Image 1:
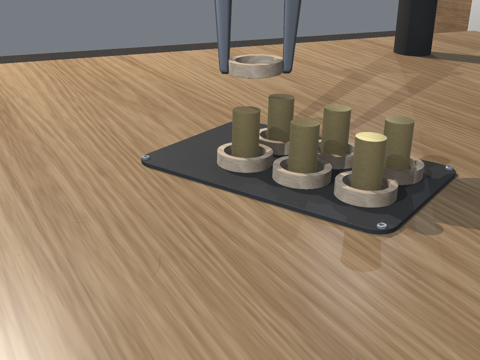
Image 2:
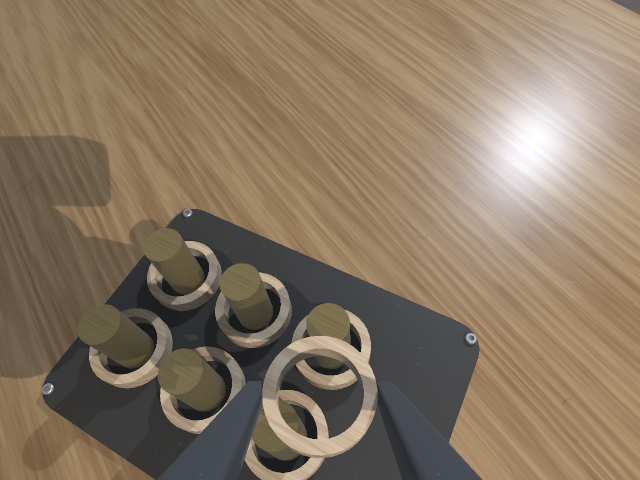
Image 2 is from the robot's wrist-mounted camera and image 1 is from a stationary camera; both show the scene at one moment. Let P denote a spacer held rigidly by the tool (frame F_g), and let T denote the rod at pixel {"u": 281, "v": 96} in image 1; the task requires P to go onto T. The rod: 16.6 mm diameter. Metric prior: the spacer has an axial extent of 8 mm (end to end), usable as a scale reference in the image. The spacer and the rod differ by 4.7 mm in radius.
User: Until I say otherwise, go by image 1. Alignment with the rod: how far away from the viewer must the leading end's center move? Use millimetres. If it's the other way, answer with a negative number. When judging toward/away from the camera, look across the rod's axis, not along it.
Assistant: 4

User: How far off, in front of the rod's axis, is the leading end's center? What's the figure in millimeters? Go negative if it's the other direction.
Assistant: 4

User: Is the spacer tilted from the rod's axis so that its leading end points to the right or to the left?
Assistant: Right

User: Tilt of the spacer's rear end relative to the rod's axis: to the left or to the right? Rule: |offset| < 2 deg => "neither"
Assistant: Left

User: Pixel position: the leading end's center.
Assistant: (255, 72)

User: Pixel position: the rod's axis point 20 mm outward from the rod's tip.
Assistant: (283, 65)

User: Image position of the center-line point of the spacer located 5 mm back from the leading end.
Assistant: (255, 64)

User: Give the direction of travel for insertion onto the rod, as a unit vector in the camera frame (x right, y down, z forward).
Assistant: [-0.03, 0.93, 0.37]

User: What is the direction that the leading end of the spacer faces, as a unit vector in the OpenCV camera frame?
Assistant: [0.02, 0.93, 0.37]

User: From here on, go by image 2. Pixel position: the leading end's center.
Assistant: (320, 397)

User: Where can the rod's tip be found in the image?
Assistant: (274, 424)

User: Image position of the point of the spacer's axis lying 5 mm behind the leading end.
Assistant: (319, 393)

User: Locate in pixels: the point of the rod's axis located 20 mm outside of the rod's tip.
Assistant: (263, 414)

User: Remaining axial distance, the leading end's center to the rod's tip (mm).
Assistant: 16 mm

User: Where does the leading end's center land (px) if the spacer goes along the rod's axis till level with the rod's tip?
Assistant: (323, 407)

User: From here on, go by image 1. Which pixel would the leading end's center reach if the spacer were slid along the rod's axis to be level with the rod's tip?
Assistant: (254, 97)
